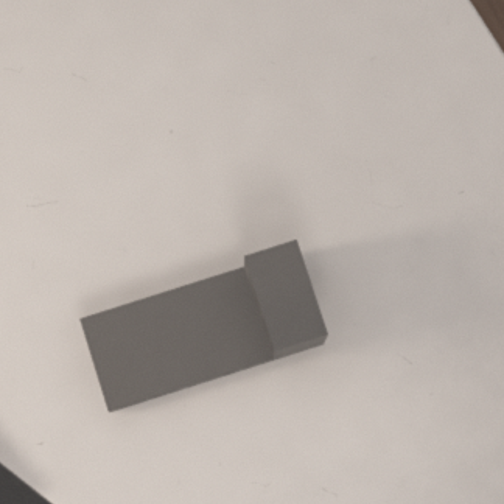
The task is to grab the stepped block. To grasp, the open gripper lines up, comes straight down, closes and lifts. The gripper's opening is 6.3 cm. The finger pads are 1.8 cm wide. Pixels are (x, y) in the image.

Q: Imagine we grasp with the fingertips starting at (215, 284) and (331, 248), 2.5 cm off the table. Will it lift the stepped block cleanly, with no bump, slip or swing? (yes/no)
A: yes
